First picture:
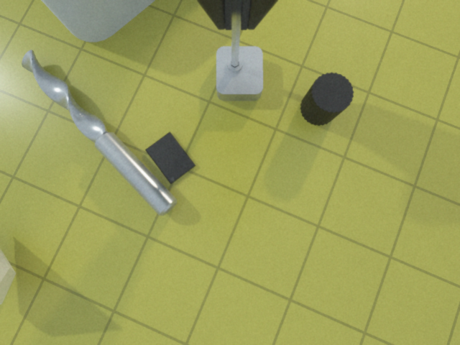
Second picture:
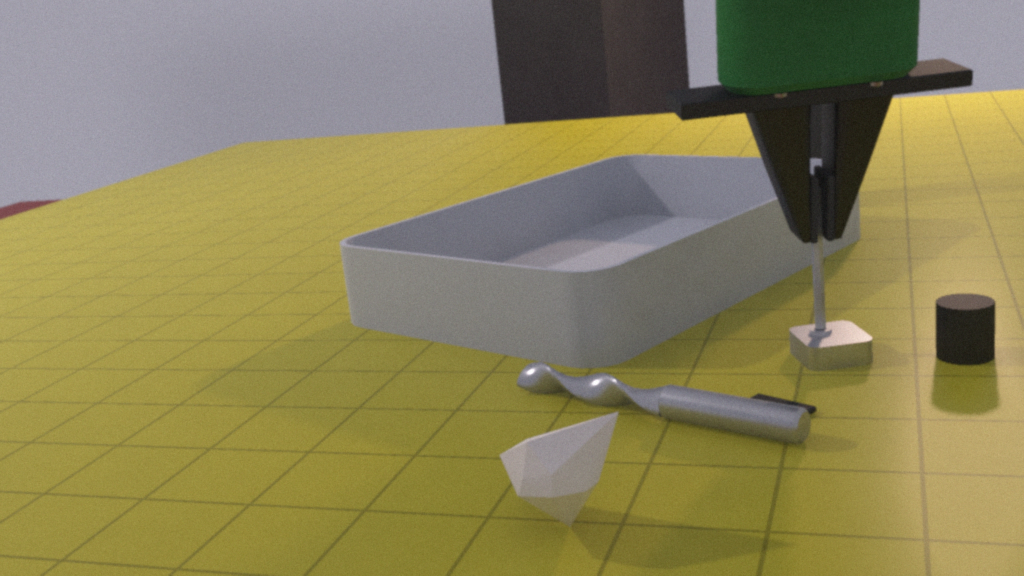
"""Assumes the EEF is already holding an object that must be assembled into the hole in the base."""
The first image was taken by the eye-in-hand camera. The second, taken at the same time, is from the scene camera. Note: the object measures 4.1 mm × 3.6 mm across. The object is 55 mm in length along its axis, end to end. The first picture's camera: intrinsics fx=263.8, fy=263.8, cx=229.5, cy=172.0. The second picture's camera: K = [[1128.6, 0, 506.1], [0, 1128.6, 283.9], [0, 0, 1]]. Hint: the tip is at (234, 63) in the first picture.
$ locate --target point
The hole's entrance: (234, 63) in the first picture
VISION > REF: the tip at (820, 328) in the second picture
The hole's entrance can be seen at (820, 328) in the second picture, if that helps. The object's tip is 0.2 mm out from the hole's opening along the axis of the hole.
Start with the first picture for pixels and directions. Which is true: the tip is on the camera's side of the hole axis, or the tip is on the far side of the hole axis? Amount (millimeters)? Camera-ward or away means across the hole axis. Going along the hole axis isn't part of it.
0.0 mm
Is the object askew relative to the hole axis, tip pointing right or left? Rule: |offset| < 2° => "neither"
neither
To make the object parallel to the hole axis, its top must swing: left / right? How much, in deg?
0°
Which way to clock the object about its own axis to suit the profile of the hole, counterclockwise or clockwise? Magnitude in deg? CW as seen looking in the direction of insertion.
Can't tell exactly from this view: probably between 7° clockwise and 25° counterclockwise. I'd look again from closer, or from another side.
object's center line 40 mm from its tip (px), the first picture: (236, 7)
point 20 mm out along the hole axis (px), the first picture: (235, 40)
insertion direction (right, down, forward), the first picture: [0.00, 0.12, 0.99]
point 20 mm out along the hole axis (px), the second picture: (818, 278)
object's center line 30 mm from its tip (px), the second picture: (817, 252)
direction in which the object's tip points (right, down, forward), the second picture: [0.11, 0.96, 0.26]
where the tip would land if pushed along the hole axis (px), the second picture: (820, 328)
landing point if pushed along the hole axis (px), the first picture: (234, 63)
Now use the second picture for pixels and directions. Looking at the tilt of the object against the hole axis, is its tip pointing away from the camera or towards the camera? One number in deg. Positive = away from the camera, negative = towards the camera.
0
